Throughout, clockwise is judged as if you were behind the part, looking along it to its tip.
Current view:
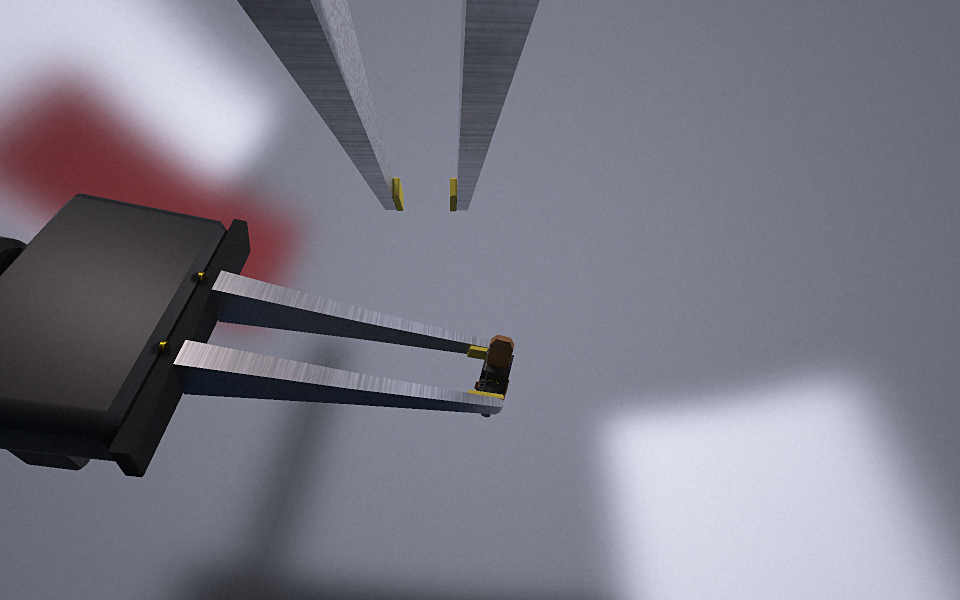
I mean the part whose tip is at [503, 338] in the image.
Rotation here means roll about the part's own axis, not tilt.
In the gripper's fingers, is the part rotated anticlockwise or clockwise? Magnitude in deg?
anticlockwise, 13 deg
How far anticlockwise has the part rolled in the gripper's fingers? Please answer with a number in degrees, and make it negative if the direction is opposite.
13
